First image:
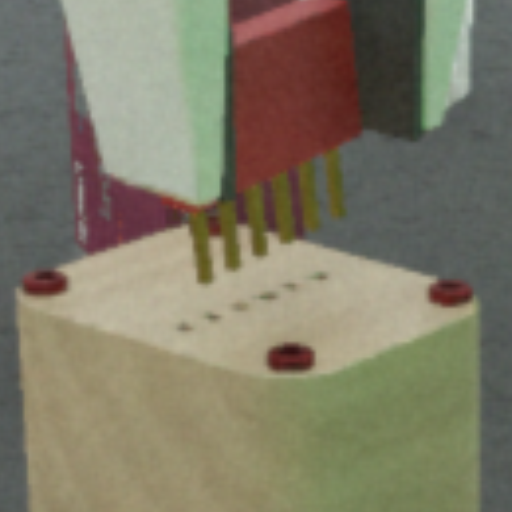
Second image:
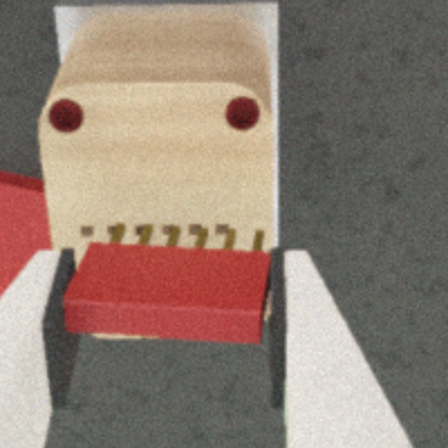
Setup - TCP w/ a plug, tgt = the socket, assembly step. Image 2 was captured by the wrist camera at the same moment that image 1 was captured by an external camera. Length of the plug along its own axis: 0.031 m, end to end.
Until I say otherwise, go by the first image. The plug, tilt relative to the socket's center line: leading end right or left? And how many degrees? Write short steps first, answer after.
Leading end at (274, 248)
30 mm back along its center line: (248, 34)
If it were straight, that would be at (268, 28)
The difference has a component of 19.9 px left
At about 7.89 px/mm, that's 19.9 / 7.89 = 2.5 mm
Its back end leans asin(2.5 / 30) = 5° that way, so its leading end points right
Answer: 5 degrees right
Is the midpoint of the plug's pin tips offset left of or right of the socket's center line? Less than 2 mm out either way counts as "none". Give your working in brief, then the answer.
Leading end at (274, 248), socket at (254, 300)
Gap along the axis ≈ 4.8 mm
Pushed straight in, it lands at (274, 282)
Its miss has a component of 21.1 px right
Scale that way ≈ 7.66 px/mm
Offset = 21.1 / 7.66 = 2.8 mm
Answer: right
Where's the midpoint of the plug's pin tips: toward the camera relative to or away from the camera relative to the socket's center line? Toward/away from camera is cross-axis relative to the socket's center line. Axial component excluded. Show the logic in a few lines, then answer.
The first image: leading end at (274, 248), socket at (254, 300)
The second image: leading end at (190, 229), socket at (154, 231)
Let g be the gap along the axis, d the offset away from the first image's camera, and s the offset to the right in the first image
s ≈ 2.8 mm
In the first image it looks 6.9 mm out along the axis: 0.94 g + 0.34 d = 6.9
In the second image it looks -1.2 mm out along the axis: 0.5 g - 0.7 d + 0.51 s = -1.2
Solving: g = 4.8 mm, d = 7.2 mm
Answer: away
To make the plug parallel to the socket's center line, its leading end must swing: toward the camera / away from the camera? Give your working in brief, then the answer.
If it were straight, the plug would be seen about 71° from end-on
It's seen about 67° from end-on
Its back end leans 71 - 67 = 4° toward the camera, so its leading end points away from the camera
Answer: toward
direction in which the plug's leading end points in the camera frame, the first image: [0.03, 0.89, 0.45]
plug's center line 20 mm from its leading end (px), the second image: (172, 287)
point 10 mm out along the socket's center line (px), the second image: (150, 258)
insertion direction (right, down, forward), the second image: [0.00, -0.51, 0.86]
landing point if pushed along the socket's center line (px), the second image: (191, 217)
